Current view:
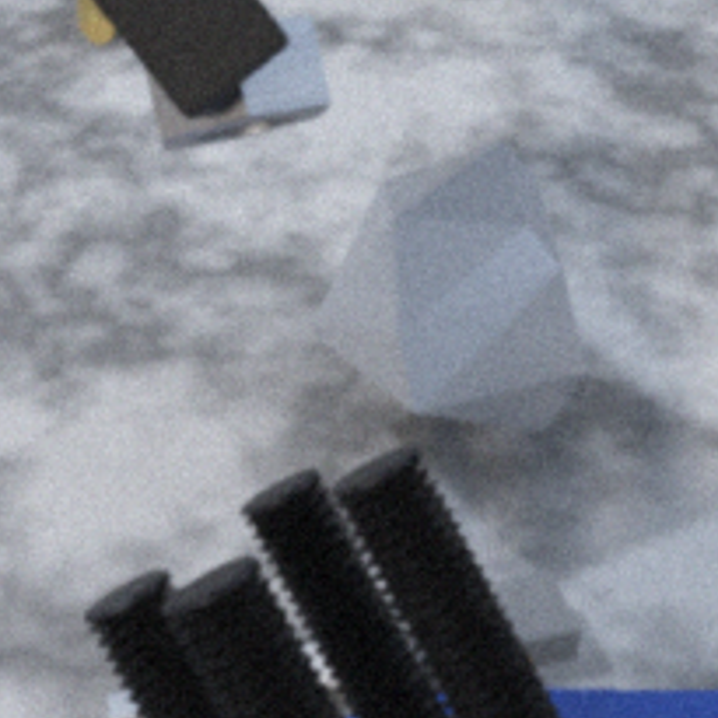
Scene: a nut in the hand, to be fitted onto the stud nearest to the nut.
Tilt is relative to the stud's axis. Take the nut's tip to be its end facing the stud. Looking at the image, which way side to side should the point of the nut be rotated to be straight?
Right
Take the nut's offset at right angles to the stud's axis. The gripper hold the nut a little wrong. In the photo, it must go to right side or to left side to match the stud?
Left side
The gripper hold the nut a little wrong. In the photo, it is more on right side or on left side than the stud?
Right side
